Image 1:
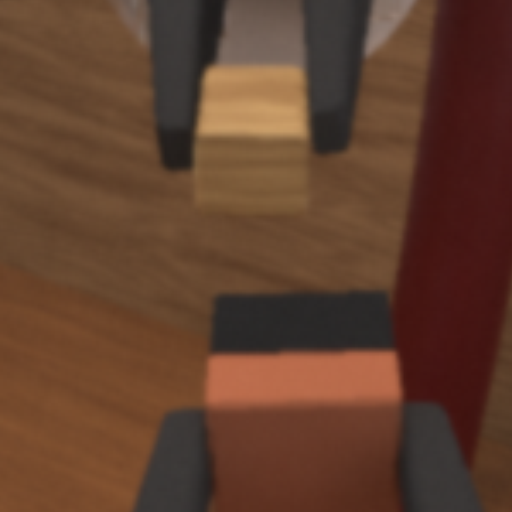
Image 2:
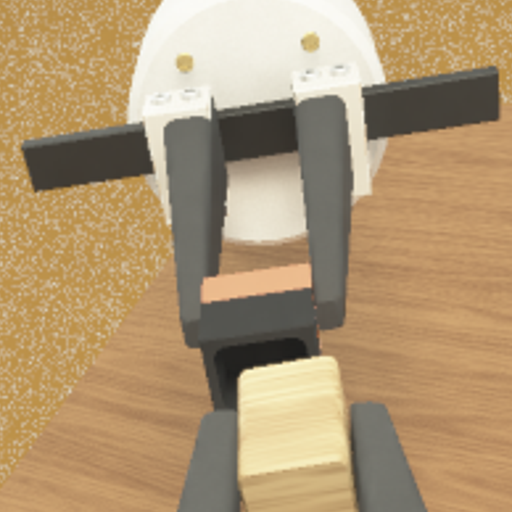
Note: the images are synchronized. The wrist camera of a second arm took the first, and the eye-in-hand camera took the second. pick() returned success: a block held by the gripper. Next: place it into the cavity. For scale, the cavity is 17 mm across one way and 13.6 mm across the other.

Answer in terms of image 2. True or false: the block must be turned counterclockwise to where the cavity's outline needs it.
False
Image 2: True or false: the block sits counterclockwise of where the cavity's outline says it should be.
True.
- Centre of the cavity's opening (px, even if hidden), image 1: (302, 353)
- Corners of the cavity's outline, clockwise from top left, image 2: (211, 348), (305, 335), (314, 399), (224, 411)
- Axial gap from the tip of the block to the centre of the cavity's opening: 27.3 mm
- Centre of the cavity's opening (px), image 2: (264, 374)
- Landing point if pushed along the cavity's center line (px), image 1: (248, 269)
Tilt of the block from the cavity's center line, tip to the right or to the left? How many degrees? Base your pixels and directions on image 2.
0 deg
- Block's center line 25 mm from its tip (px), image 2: (298, 491)
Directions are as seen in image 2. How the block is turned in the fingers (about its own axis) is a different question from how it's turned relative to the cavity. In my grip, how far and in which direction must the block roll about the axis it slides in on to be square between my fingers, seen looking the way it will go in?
8° clockwise
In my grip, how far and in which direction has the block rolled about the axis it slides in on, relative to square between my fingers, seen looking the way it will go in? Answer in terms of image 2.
8° counterclockwise
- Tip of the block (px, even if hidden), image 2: (293, 393)
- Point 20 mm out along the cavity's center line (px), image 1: (300, 279)
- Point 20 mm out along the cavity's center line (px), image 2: (265, 435)
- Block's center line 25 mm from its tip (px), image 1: (255, 110)
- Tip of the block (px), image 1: (252, 176)
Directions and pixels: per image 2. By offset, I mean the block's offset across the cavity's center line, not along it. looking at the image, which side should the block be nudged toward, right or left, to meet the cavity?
left
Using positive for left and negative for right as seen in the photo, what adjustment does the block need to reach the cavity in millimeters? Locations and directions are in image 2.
+4.8 mm
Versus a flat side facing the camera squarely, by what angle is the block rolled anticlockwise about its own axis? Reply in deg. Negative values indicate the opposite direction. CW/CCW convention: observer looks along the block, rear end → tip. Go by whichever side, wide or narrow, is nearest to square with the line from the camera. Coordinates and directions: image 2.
+8
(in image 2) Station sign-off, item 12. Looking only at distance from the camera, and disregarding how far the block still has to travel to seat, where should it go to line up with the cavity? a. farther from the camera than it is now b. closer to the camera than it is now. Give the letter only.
a
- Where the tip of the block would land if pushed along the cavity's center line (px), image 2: (288, 311)
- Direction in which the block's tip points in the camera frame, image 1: [0.00, 0.59, -0.81]
